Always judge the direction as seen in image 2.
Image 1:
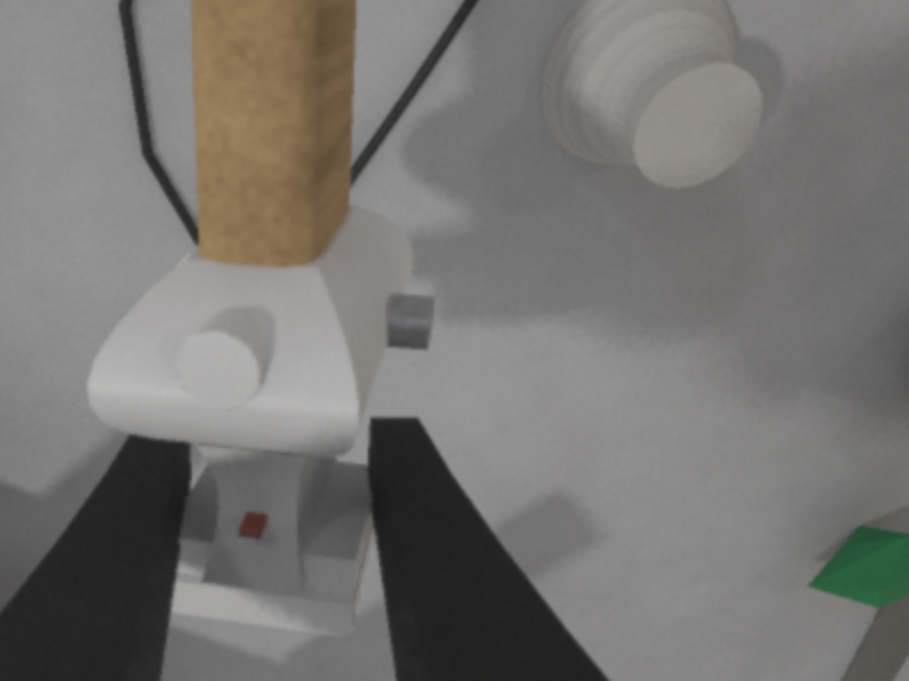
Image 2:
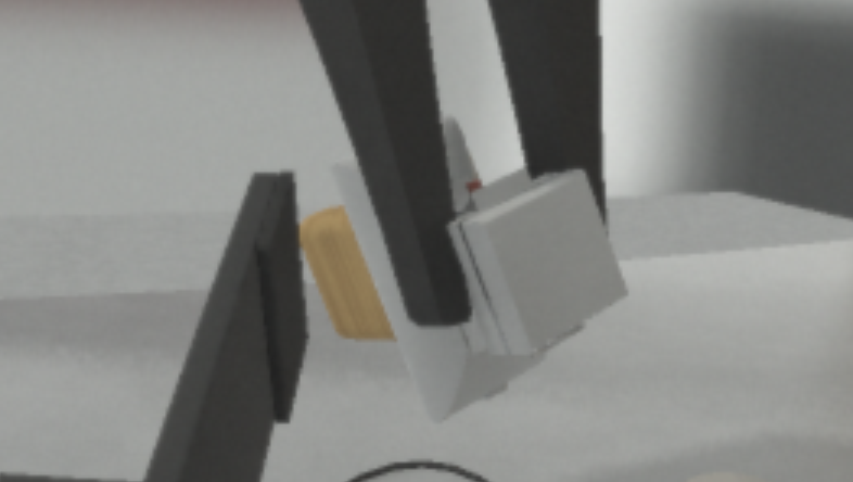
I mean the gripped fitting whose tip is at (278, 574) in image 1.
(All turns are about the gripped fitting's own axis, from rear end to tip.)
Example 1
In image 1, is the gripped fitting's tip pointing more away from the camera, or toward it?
Away
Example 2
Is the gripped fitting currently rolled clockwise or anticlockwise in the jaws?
Anticlockwise
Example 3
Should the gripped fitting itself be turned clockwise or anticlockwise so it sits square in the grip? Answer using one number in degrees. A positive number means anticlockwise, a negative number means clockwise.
-12
